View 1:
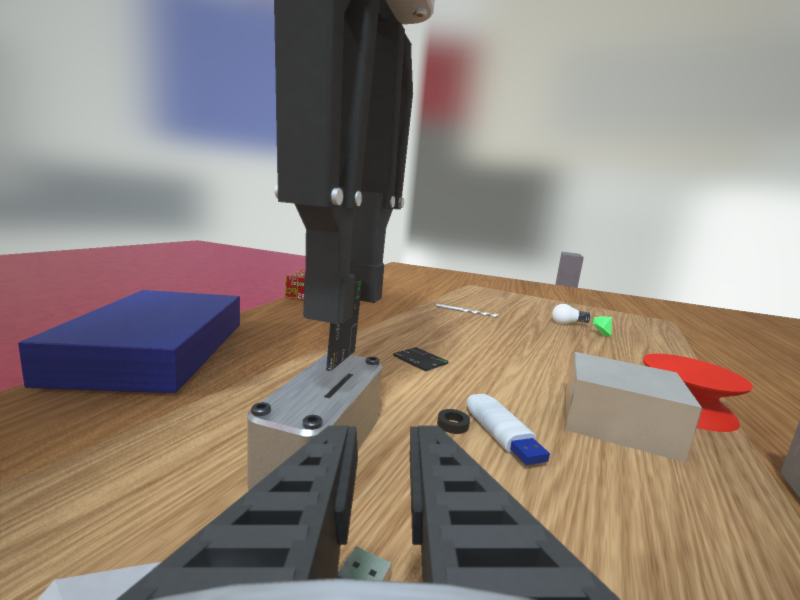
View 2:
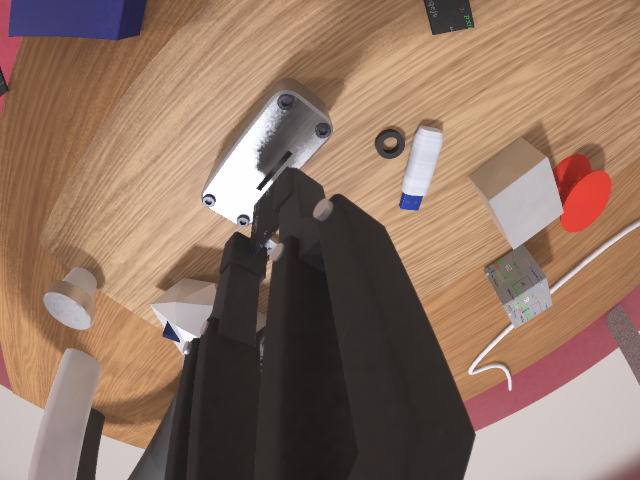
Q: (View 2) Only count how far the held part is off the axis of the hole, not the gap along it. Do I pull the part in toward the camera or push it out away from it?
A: Pull it in toward the camera, 1.6 mm.
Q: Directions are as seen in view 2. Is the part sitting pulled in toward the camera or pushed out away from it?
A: Pushed out away from the camera, 1.6 mm.
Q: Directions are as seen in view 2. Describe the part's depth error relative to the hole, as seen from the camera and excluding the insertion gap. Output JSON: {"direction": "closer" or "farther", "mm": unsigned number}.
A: {"direction": "farther", "mm": 1.6}
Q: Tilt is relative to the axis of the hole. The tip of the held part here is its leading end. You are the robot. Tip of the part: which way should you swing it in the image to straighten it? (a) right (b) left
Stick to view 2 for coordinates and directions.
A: a
